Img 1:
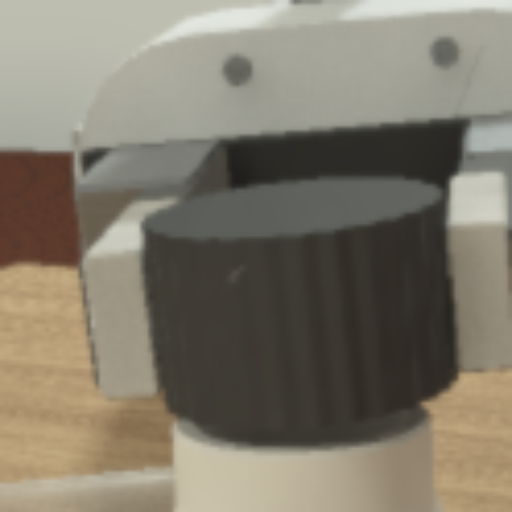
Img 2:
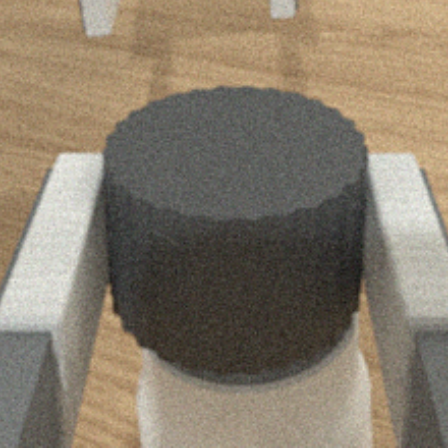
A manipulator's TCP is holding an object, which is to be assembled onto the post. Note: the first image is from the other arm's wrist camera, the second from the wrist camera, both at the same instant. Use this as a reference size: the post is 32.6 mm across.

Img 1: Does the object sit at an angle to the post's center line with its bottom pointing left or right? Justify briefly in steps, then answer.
Bottom at (312, 387)
20 mm back along its center line: (295, 230)
If it were straight, that would be at (304, 229)
The difference has a component of 9.8 px left
At about 8.22 px/mm, that's 9.8 / 8.22 = 1.2 mm
Its upper end leans asin(1.2 / 20) = 3° that way, so its bottom points right
=> right

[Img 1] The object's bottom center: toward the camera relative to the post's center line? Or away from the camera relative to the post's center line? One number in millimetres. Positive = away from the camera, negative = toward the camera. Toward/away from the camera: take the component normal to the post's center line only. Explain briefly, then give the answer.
Img 1: bottom at (312, 387), post at (302, 417)
Img 2: bottom at (236, 281), post at (247, 304)
Let g be the gap along the axis, d the offset away from img 1's camera, and s the offset to the right in img 1
s ≈ 1.4 mm
In img 1 it looks 3.7 mm out along the axis: 0.96 g + 0.26 d = 3.7
In img 2 it looks 3.2 mm out along the axis: 0.77 g - 0.64 d - 0.04 s = 3.2
Solving: g = 3.9 mm, d = -0.3 mm
=> -0.3
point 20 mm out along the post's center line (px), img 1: (294, 261)
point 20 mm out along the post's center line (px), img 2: (239, 188)
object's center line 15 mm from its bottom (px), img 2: (235, 193)
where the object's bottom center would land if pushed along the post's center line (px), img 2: (237, 303)
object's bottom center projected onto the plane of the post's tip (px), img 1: (313, 417)

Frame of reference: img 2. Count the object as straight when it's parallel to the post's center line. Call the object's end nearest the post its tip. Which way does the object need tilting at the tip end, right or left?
Right

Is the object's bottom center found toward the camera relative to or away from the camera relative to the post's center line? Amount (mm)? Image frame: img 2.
0.2 mm away
